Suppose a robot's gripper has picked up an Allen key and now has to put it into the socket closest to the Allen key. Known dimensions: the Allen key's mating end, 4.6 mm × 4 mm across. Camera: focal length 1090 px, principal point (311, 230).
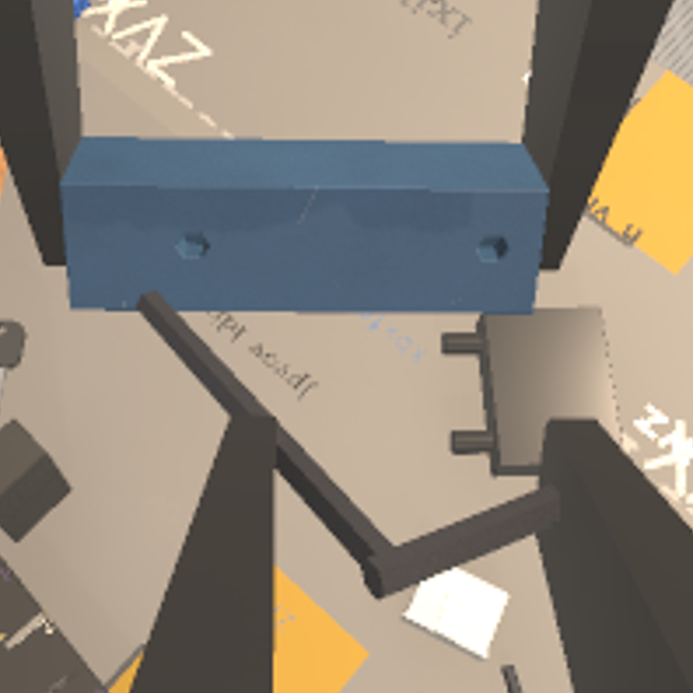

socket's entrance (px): (192, 245)
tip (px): (148, 302)
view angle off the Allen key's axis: 36°
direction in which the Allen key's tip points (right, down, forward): [-0.50, -0.38, 0.77]
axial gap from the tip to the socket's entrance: 20.8 mm
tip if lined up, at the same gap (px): (182, 306)
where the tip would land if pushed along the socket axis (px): (162, 242)

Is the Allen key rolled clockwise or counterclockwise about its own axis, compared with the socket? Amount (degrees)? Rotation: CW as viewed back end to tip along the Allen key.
Can't tell exactly from this view: somewhere between 11° clockwise and 23° counterclockwise. A closer look or another angle would help.

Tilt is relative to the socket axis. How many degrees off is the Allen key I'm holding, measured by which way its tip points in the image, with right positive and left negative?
-28°

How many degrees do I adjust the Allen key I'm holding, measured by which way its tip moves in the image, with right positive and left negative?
28°

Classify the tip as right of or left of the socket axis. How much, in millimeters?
left, 5.0 mm
